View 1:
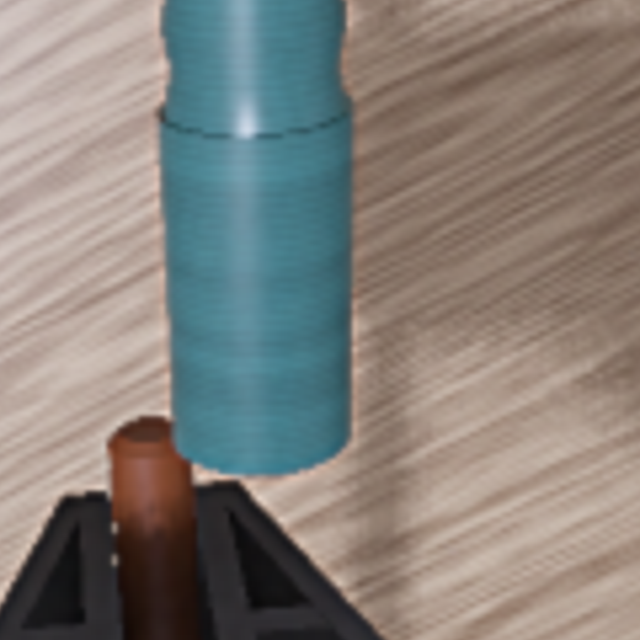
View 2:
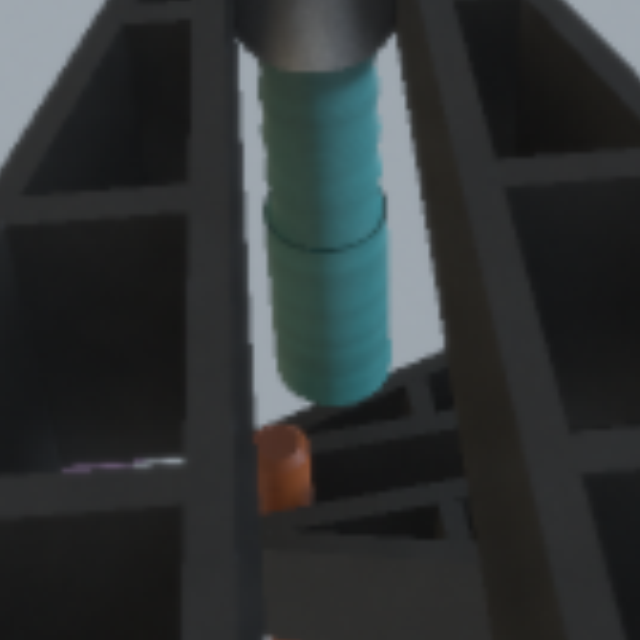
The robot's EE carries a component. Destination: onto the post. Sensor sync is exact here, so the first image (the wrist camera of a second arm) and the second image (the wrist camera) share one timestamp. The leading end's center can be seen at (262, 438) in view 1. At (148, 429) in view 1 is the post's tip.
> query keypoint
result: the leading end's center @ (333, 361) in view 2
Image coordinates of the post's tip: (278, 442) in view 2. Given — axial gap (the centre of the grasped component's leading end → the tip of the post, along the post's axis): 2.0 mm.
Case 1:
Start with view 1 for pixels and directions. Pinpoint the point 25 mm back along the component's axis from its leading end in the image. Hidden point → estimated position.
(253, 43)

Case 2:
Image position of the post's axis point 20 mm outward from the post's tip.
(130, 140)

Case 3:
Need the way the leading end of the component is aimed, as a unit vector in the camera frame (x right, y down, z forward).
[0.06, 0.85, 0.52]

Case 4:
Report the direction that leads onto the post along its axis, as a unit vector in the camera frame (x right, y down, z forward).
[0.06, 0.85, 0.52]

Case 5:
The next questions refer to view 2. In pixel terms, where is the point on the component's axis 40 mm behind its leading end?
(316, 49)

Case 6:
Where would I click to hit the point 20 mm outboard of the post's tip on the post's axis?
(264, 301)

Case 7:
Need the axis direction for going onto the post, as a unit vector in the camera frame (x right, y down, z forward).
[0.06, 0.81, 0.58]

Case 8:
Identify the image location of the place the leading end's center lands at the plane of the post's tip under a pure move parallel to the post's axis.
(334, 374)

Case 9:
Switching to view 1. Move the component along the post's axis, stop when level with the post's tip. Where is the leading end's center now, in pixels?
(262, 466)

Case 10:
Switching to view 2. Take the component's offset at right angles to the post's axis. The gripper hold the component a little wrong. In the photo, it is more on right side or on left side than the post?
Right side

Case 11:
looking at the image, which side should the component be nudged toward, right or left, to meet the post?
left

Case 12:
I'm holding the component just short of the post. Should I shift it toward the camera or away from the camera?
I should shift it toward the camera.

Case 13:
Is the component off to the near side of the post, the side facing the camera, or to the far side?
far

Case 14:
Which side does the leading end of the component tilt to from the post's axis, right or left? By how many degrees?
0°

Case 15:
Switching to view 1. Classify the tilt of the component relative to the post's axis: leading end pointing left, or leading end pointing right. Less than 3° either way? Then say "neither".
neither

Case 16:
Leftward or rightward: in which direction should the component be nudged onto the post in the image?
Leftward
